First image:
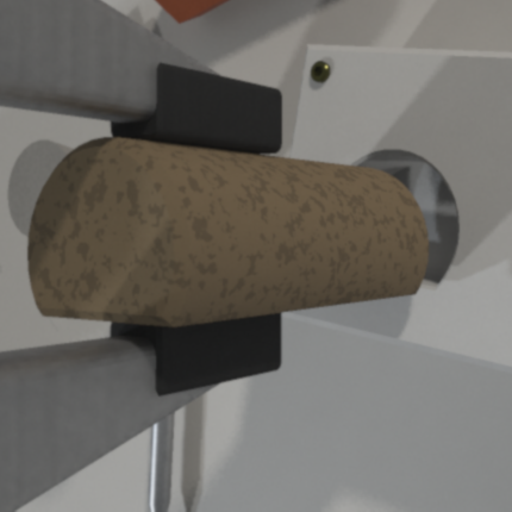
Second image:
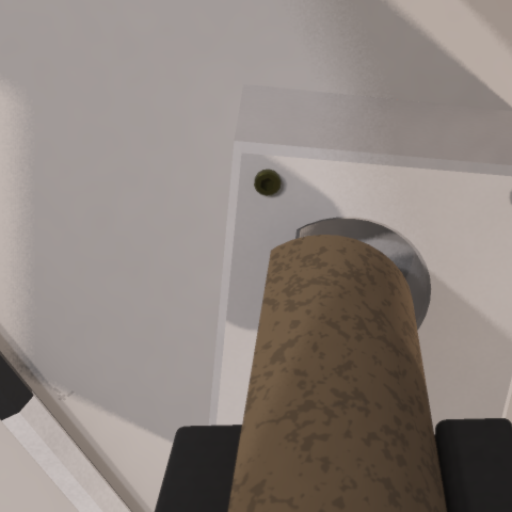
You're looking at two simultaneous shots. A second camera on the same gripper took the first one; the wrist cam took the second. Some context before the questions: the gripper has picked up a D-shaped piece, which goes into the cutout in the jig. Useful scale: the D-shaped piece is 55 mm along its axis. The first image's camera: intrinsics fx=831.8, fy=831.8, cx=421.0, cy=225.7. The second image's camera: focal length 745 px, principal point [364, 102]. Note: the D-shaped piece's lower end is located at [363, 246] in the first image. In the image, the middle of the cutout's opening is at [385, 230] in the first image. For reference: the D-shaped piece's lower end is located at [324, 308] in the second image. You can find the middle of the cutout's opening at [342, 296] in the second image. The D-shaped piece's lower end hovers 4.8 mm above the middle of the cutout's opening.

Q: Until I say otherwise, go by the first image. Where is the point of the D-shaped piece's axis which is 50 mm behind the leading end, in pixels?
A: [129, 253]
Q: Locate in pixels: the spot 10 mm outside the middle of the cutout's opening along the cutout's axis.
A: [354, 226]
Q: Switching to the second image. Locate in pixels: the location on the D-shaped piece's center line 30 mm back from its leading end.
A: [320, 462]
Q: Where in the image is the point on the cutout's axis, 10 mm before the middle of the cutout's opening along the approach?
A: [347, 335]
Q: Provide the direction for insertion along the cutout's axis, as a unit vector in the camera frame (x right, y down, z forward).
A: [-0.10, -0.33, 0.94]
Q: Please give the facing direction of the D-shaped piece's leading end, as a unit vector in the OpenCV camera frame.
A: [-0.03, -0.33, 0.94]
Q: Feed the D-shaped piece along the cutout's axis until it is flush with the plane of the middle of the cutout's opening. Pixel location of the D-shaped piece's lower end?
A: [323, 290]
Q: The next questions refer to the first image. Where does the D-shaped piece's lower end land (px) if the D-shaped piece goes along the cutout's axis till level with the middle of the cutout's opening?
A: [378, 247]
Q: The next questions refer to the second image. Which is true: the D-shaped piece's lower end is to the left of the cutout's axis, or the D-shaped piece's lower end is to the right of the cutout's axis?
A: left
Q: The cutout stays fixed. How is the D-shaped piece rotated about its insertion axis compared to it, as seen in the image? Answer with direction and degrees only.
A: counterclockwise 8 degrees
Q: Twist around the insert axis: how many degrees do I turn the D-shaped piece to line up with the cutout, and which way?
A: 8°, clockwise
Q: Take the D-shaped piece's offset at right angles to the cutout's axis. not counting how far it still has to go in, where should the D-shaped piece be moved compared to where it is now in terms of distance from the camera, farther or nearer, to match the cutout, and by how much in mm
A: farther, 2 mm
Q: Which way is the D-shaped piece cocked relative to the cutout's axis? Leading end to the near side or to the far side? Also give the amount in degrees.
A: far side, 1°
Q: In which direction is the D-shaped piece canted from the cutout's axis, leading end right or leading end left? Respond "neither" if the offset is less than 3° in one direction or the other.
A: right
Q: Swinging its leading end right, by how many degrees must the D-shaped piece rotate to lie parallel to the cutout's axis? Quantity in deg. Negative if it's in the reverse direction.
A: -4
